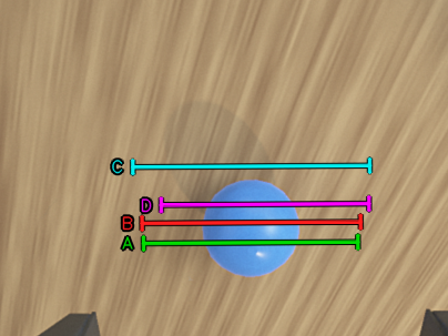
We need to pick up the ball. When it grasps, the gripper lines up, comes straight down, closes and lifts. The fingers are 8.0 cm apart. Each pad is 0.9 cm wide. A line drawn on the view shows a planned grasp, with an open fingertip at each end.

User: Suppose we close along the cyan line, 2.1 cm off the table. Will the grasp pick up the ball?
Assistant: No
